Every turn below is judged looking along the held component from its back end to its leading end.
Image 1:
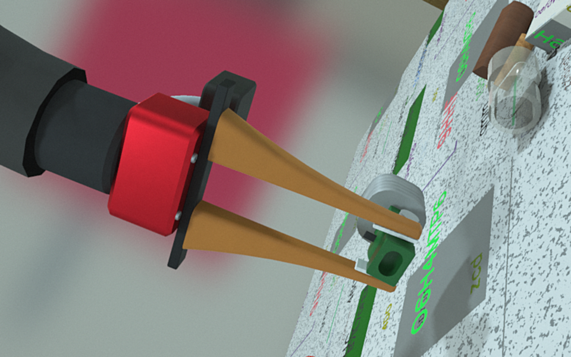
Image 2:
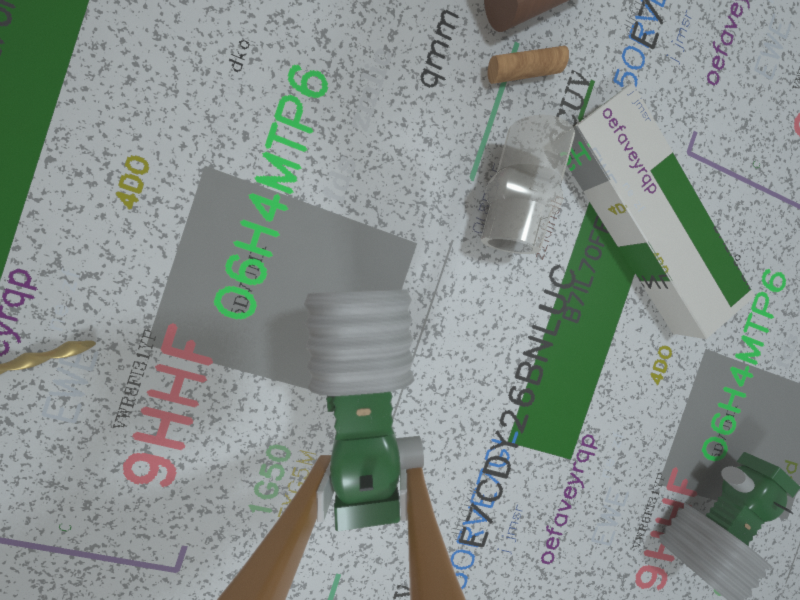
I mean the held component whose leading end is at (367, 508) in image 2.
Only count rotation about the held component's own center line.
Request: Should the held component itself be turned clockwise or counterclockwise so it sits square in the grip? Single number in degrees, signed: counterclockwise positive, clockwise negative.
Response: -8
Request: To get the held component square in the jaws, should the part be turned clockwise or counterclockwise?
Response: clockwise
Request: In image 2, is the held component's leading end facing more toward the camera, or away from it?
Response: away
